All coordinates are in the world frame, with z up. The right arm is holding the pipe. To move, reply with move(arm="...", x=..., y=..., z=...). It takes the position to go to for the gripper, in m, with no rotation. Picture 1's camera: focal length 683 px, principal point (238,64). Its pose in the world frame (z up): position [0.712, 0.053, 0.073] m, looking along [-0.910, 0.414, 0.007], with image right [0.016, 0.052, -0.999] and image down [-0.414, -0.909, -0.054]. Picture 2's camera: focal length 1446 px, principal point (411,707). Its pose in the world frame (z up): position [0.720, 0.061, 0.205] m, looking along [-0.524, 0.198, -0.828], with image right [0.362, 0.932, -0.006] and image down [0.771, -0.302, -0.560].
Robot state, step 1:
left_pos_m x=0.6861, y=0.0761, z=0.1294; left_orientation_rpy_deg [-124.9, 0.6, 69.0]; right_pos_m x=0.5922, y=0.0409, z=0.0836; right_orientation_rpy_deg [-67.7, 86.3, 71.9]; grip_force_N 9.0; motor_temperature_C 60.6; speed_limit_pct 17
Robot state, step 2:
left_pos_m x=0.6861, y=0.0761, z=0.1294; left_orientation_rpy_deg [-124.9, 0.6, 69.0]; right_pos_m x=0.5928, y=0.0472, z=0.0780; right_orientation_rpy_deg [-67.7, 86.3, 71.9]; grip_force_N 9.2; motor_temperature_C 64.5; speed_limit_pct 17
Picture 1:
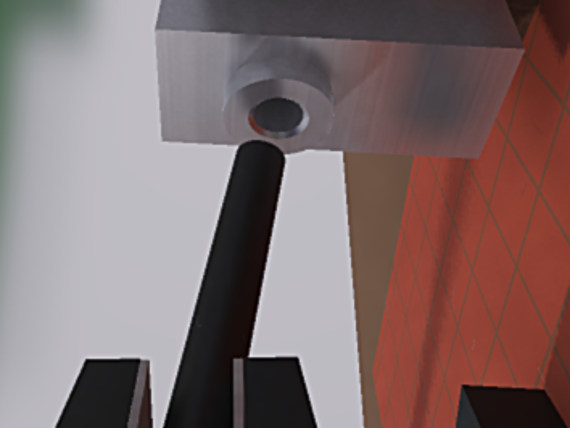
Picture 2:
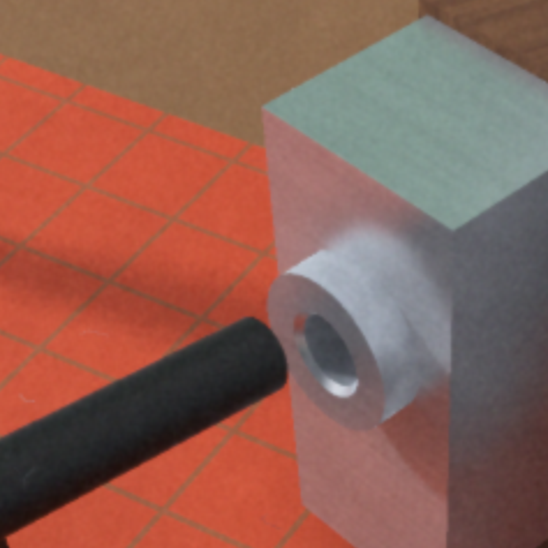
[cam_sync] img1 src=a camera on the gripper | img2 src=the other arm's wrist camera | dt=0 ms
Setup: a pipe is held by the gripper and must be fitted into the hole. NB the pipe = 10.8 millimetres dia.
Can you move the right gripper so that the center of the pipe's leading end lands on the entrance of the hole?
move(arm="right", x=0.5922, y=0.0564, z=0.0745)
